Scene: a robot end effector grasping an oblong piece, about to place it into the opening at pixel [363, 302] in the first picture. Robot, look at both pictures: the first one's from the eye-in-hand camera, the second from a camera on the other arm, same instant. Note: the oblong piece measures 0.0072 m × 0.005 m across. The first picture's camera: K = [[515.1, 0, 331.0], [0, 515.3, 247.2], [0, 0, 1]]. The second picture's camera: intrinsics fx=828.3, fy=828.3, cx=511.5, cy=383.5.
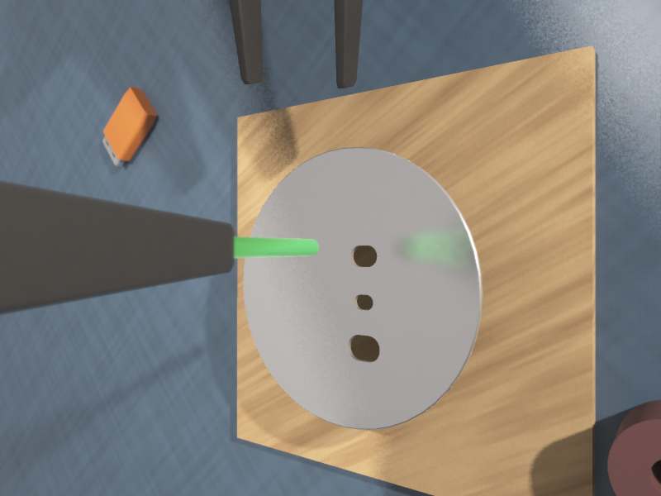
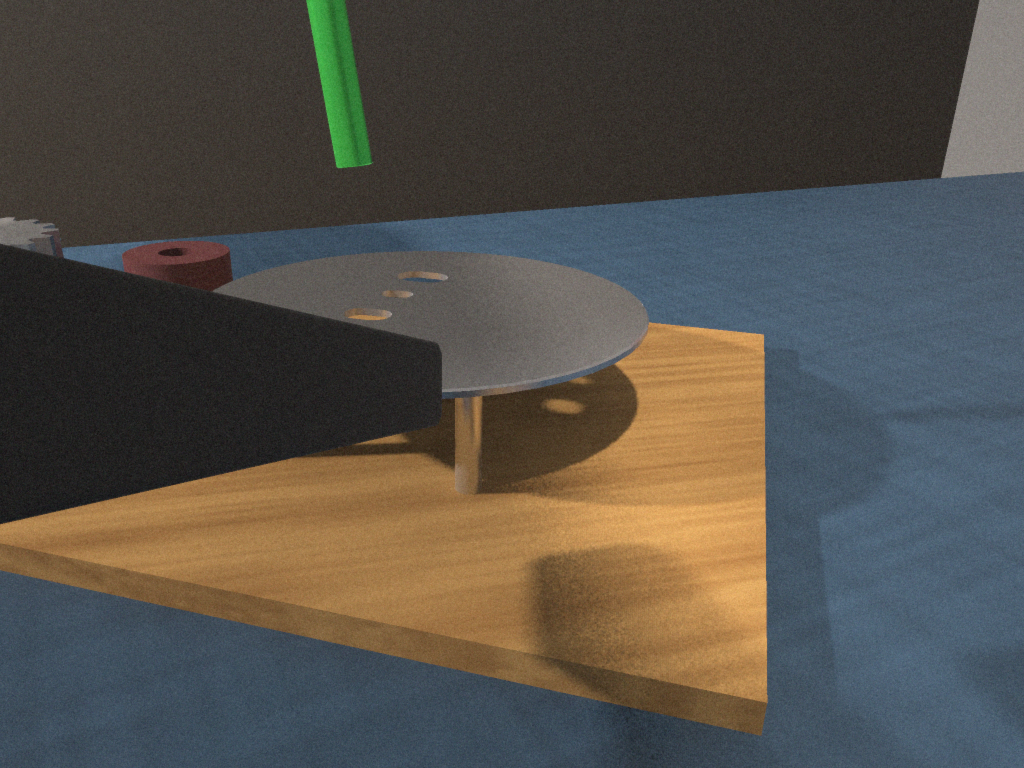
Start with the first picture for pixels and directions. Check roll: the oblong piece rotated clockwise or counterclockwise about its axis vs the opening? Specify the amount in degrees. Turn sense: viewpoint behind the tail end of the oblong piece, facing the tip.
0°
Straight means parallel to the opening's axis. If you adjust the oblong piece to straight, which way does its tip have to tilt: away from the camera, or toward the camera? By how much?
Toward the camera, 8 degrees
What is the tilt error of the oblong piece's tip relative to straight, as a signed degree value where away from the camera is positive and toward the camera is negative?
+8°
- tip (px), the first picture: [308, 247]
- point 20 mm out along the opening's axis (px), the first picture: [330, 307]
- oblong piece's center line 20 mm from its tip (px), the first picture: [270, 247]
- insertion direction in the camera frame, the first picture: [0.57, 0.00, 0.82]
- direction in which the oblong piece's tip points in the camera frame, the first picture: [0.45, 0.00, 0.89]
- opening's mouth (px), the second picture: [396, 293]
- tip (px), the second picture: [354, 165]
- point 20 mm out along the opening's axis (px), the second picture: [394, 206]
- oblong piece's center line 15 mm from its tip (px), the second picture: [340, 84]
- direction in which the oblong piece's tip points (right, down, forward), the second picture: [0.11, 0.93, 0.34]
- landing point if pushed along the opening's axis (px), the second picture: [362, 318]
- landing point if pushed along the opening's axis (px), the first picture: [363, 247]
